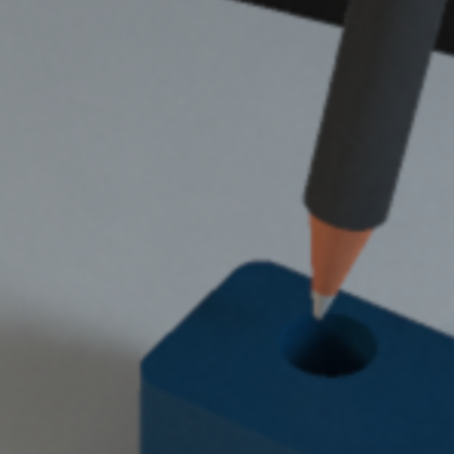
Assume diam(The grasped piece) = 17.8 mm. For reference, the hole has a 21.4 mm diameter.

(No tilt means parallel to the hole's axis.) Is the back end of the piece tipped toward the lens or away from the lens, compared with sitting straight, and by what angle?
Away from the lens, 3°
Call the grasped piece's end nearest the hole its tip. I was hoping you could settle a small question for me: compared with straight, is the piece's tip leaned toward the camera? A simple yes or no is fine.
Yes
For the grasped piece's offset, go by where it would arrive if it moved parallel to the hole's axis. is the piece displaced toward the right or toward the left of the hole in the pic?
toward the left
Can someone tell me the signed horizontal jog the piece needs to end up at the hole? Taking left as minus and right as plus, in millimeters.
+2.6 mm
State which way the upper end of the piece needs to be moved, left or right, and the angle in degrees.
Left, 8 degrees
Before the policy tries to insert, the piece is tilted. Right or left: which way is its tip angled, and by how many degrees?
Left, 8 degrees
